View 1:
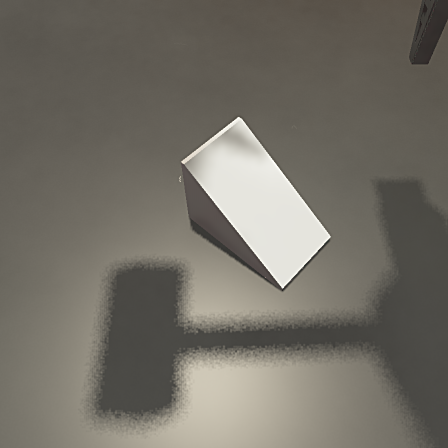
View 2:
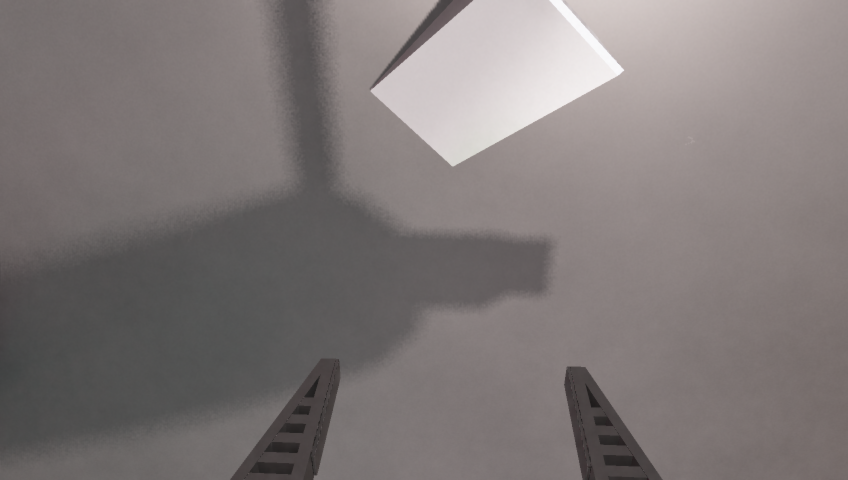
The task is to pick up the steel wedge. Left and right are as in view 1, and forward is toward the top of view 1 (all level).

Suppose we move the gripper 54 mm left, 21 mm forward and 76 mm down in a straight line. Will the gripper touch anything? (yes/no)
yes
